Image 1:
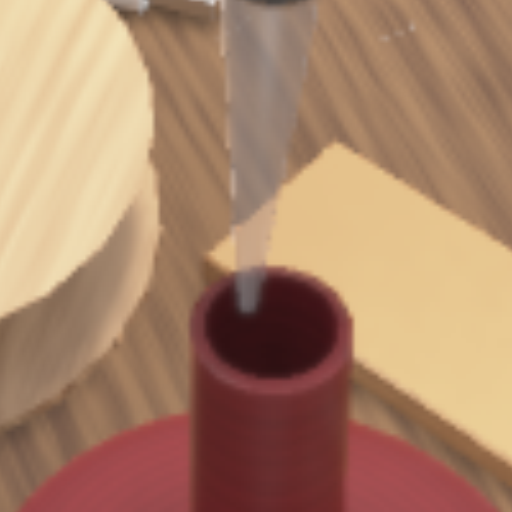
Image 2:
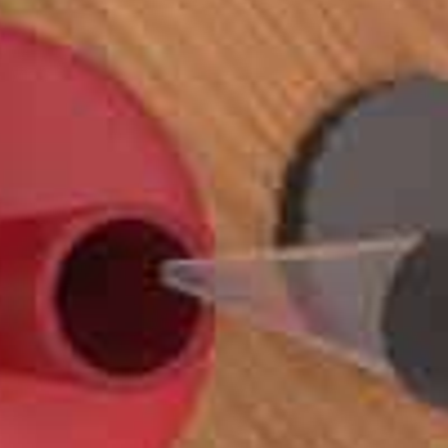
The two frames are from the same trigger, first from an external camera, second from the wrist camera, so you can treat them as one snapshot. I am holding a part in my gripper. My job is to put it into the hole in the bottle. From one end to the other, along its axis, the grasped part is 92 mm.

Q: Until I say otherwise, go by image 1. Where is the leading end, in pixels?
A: (247, 304)
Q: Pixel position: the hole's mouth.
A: (271, 326)
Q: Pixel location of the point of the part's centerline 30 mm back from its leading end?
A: (264, 68)
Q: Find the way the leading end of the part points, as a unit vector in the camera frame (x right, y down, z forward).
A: [0.02, 0.80, 0.60]
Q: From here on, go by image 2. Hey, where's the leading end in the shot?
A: (170, 272)
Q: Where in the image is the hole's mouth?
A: (129, 297)
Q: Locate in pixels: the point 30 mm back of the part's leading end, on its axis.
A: (355, 301)
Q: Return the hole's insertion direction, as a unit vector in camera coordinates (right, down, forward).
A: [-0.41, -0.10, 0.91]
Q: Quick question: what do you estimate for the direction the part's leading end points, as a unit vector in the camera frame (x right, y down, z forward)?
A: [-0.39, -0.16, 0.90]
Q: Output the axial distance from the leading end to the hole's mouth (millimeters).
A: 4 mm
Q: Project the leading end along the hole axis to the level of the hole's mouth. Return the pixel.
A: (149, 273)
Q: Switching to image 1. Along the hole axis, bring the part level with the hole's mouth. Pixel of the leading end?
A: (246, 334)
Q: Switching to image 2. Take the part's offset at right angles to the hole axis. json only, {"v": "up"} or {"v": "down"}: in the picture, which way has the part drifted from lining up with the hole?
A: {"v": "up"}
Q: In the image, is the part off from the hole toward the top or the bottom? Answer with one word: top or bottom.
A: top
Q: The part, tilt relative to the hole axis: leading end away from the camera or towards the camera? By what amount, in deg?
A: Away, 1°
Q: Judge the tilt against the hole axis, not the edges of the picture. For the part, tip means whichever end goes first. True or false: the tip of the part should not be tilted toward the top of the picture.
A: True
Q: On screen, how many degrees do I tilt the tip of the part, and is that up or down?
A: 4°, down
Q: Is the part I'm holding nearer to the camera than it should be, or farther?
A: It's farther than it should be.
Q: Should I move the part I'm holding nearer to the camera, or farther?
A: I should move it nearer.
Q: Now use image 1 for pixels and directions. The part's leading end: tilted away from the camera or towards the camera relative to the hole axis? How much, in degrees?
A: Towards, 3°
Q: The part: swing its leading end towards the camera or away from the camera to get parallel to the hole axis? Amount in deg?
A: Away, 3°
